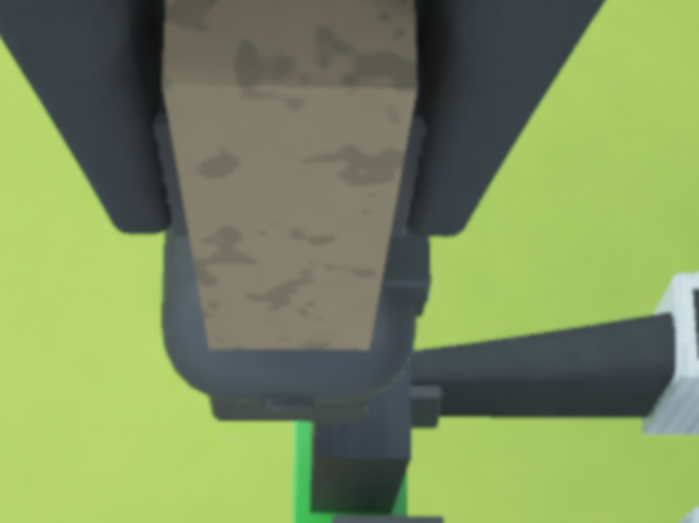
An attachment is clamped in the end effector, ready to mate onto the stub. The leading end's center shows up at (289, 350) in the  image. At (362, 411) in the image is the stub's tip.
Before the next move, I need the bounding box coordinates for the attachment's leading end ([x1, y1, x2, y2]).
[210, 279, 366, 423]
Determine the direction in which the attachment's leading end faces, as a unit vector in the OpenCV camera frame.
[-0.03, 0.27, 0.96]
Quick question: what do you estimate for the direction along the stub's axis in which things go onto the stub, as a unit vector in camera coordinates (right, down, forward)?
[-0.03, 0.27, 0.96]
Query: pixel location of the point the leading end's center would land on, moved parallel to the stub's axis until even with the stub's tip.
(288, 409)
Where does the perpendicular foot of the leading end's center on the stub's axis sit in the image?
(374, 352)
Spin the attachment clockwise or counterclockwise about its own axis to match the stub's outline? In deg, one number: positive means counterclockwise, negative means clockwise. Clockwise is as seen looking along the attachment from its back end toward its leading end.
-0.7
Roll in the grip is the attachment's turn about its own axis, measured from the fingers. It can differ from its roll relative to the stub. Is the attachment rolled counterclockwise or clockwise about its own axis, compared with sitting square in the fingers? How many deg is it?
0.0 degrees
